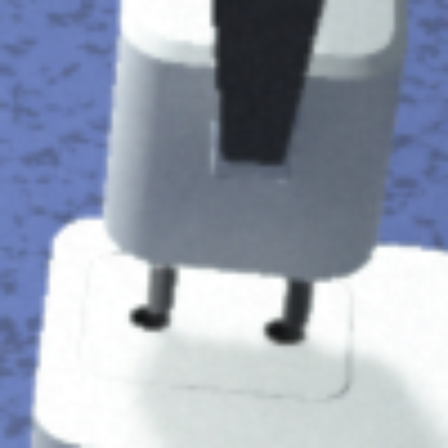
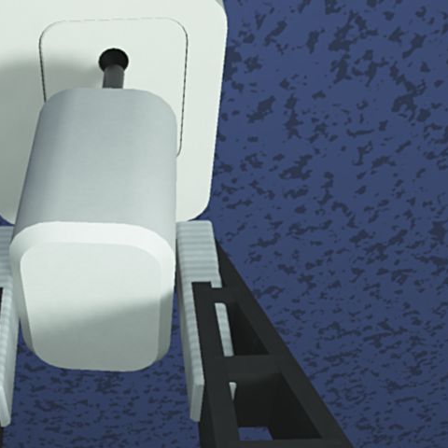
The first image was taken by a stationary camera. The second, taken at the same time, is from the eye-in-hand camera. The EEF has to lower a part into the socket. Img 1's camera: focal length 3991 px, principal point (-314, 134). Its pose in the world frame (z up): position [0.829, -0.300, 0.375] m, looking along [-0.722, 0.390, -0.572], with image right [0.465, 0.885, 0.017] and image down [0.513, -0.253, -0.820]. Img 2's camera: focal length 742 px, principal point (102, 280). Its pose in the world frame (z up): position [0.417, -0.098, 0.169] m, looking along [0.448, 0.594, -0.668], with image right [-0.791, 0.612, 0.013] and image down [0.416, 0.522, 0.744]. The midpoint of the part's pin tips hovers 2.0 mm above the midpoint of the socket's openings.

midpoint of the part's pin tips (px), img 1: (227, 313)
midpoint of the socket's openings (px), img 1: (217, 324)
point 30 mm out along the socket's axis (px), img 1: (237, 150)
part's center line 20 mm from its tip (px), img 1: (240, 206)
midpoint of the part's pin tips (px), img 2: (115, 110)
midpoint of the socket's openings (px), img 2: (114, 100)
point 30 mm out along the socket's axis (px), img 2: (118, 192)
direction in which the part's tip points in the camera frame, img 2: [0.08, -0.74, 0.66]
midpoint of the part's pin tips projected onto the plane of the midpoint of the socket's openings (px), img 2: (115, 105)
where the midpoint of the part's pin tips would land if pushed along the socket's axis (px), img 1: (226, 325)
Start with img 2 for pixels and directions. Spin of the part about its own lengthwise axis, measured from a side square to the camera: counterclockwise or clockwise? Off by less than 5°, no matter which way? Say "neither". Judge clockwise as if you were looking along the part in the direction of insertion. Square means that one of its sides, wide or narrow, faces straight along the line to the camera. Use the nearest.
counterclockwise
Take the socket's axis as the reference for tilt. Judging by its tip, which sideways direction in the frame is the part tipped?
Right
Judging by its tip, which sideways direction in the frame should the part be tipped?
Left
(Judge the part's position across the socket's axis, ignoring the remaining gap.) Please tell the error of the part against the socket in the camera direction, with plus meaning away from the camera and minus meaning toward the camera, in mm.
+1.3 mm
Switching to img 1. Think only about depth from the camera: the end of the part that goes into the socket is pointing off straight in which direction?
Away from the camera
